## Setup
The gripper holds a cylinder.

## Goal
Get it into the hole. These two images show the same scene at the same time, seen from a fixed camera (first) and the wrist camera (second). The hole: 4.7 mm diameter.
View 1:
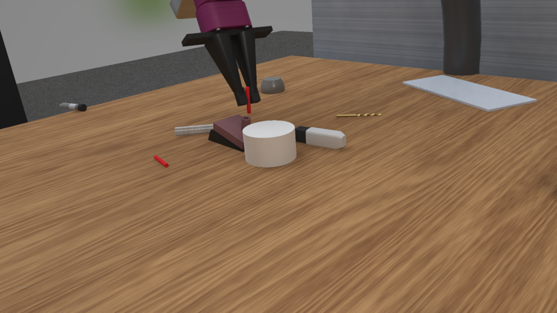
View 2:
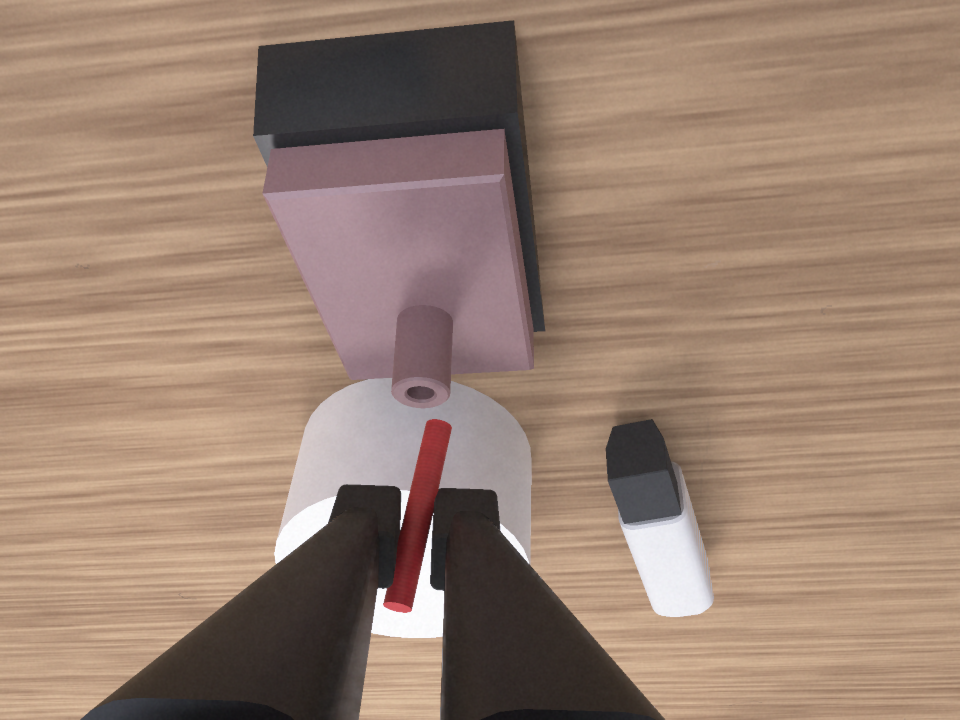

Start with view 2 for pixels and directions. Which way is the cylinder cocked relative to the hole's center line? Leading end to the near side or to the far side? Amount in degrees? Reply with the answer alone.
1° to the near side
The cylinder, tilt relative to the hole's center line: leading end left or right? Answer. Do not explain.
right
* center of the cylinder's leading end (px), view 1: (249, 112)
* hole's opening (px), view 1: (246, 117)
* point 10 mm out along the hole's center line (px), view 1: (246, 109)
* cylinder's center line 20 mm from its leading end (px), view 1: (247, 96)
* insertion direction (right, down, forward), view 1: [-0.10, 0.84, 0.54]
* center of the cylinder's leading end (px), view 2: (438, 425)
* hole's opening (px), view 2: (420, 394)
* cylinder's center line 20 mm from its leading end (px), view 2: (413, 538)
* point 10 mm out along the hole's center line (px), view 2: (417, 447)
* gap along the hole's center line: 5.8 mm
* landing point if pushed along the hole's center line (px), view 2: (440, 395)
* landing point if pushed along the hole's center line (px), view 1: (248, 117)
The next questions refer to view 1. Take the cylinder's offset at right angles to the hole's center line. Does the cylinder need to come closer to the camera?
Yes.
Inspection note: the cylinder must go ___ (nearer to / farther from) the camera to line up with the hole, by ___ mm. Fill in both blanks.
Nearer to, 1.7 mm
